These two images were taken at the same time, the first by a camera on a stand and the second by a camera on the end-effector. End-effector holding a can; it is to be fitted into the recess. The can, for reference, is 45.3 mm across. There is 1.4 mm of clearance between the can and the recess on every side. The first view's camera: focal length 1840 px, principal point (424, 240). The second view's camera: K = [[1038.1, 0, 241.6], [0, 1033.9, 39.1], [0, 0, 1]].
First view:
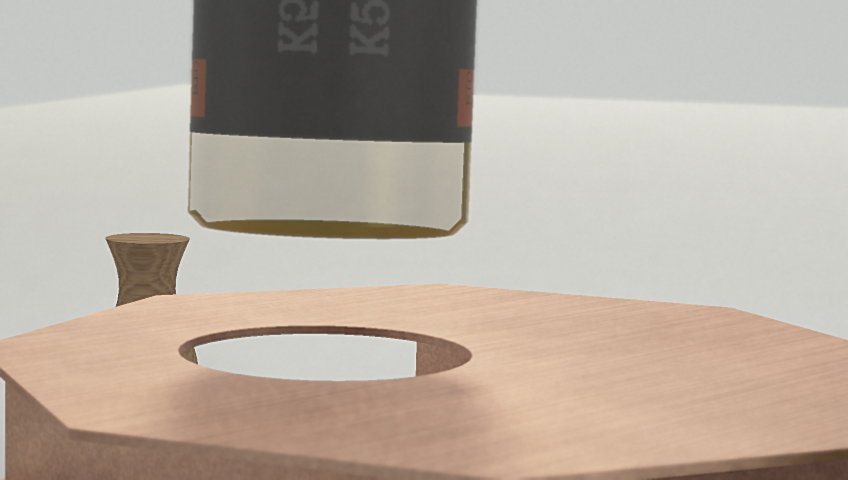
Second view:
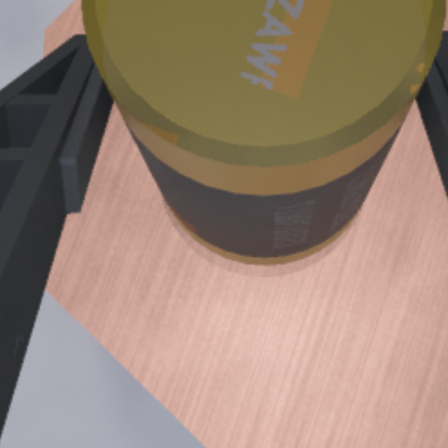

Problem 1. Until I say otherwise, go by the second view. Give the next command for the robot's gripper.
Swing the can's upper end 3° down in the image, pivoting on its lower end. Then push it straight in.
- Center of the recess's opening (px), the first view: (325, 350)
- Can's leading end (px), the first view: (328, 228)
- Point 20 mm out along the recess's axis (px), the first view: (328, 229)
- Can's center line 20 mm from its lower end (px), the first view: (332, 104)
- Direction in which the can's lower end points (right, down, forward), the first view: [-0.04, 1.00, 0.07]
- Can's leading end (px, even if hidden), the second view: (264, 159)
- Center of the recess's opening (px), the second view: (262, 171)
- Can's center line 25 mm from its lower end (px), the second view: (264, 130)
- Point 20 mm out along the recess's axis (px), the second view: (263, 156)
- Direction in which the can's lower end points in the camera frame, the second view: [0.02, 0.33, 0.94]
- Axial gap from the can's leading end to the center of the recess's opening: 20.2 mm
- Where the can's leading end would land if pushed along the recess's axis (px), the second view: (263, 173)
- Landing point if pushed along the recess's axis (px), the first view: (325, 351)
